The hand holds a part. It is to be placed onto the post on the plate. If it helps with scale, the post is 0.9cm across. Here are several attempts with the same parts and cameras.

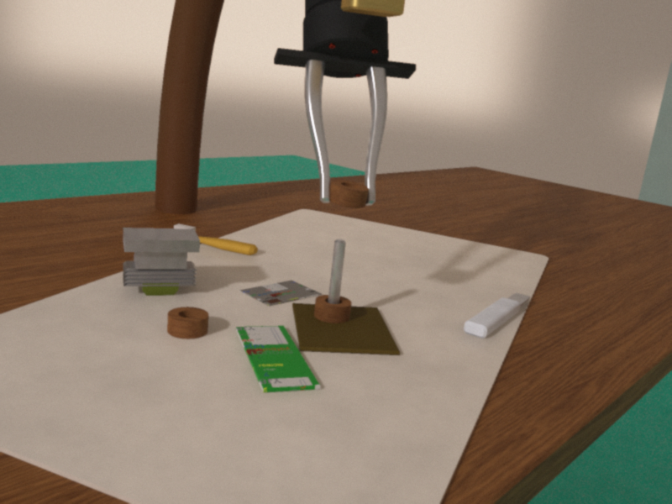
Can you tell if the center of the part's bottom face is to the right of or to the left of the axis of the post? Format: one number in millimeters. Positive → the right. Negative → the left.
2
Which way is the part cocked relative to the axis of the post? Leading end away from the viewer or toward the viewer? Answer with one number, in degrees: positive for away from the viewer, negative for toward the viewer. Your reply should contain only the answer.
4
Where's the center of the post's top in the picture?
(340, 239)
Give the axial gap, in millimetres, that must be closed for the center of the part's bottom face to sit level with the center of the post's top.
30 mm

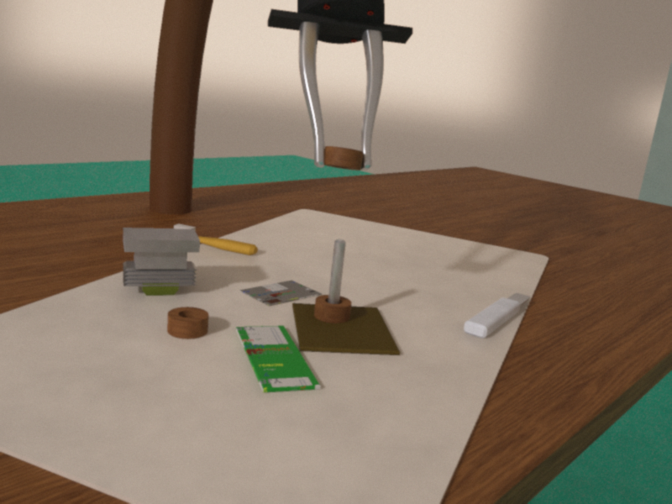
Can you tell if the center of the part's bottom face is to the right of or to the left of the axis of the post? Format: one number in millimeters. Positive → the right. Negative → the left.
-5
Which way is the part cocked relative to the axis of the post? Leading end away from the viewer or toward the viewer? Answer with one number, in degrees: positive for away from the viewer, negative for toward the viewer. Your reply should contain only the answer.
-12
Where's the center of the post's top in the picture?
(340, 239)
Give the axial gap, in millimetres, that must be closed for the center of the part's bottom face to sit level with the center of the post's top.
57 mm

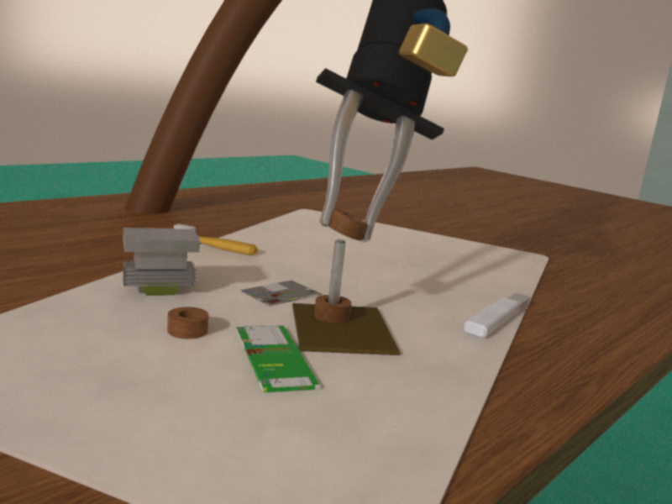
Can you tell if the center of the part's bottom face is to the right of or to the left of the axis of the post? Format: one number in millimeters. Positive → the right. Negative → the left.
2
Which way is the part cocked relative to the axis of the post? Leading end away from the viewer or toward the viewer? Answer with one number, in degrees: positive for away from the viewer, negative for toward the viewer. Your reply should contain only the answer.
-6
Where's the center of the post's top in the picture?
(340, 239)
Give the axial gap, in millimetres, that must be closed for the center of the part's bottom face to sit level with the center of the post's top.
7 mm

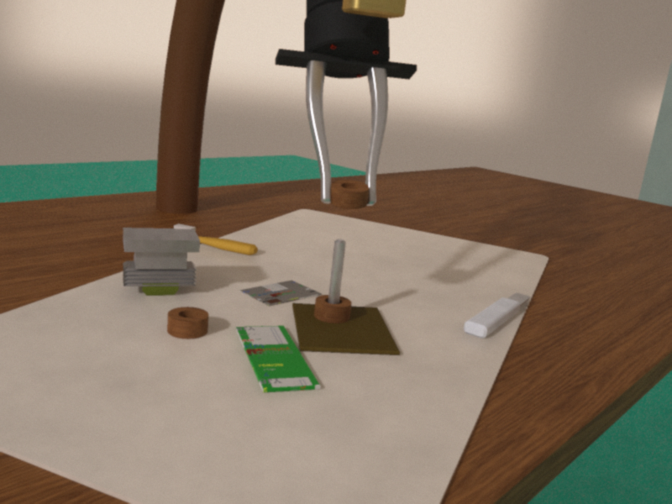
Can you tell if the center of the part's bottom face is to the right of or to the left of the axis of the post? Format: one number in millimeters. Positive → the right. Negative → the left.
3
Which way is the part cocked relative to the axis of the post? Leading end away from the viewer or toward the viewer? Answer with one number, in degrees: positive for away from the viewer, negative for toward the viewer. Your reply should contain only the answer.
9
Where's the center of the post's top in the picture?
(340, 239)
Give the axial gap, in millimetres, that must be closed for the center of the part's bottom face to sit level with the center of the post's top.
29 mm

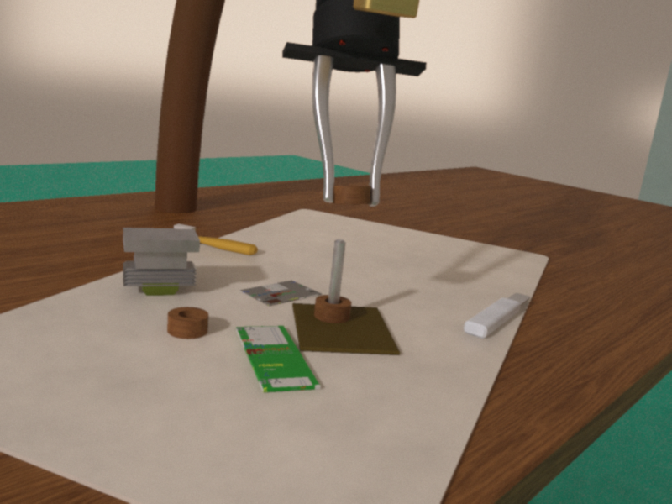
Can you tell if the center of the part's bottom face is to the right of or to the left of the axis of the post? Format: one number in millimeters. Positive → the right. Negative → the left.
5
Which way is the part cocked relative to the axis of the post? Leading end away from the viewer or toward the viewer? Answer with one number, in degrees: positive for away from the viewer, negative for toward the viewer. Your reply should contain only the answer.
-8
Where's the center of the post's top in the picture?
(340, 239)
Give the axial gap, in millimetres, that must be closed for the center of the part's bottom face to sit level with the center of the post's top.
30 mm

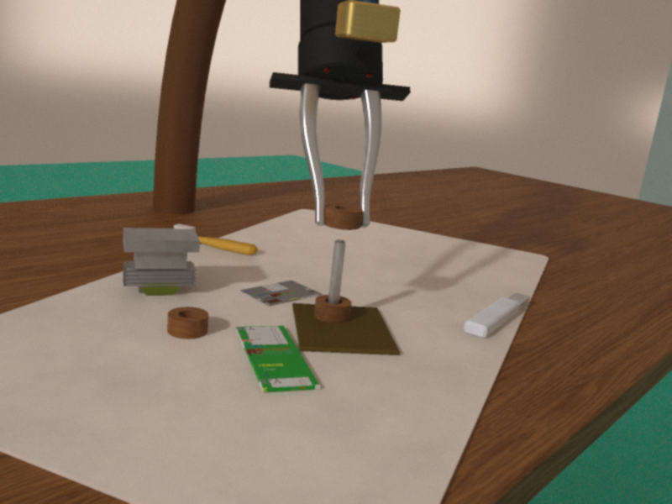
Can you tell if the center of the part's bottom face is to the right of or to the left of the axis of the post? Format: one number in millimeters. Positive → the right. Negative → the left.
0
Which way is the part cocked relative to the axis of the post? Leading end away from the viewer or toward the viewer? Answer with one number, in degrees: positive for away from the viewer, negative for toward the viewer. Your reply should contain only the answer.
0
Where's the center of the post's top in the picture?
(340, 239)
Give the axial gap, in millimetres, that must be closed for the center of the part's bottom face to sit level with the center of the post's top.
12 mm

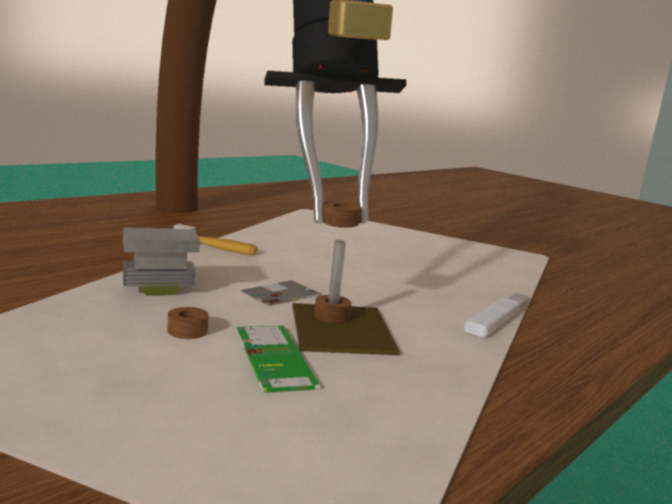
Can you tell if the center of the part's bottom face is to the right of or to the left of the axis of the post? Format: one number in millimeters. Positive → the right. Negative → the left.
-1
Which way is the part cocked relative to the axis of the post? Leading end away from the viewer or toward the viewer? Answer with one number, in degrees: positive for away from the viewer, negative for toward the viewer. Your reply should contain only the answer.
3
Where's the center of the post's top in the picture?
(340, 239)
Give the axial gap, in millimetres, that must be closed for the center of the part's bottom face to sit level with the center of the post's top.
13 mm

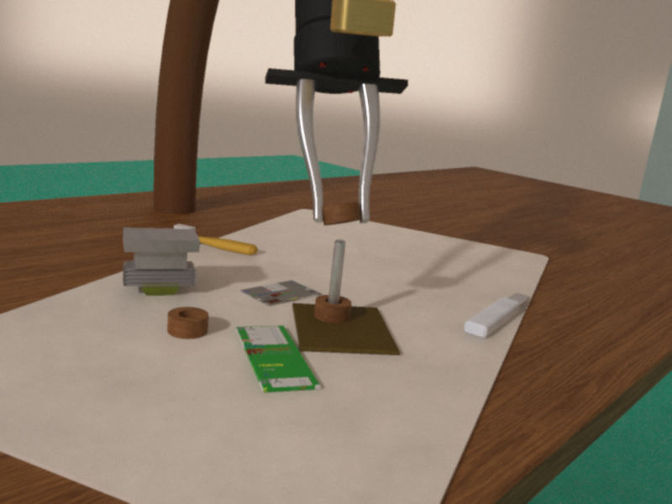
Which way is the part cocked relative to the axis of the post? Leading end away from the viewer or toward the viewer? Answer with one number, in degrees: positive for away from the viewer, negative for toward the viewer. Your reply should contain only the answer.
-16
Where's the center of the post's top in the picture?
(340, 239)
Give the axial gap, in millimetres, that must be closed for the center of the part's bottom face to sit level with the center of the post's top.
14 mm
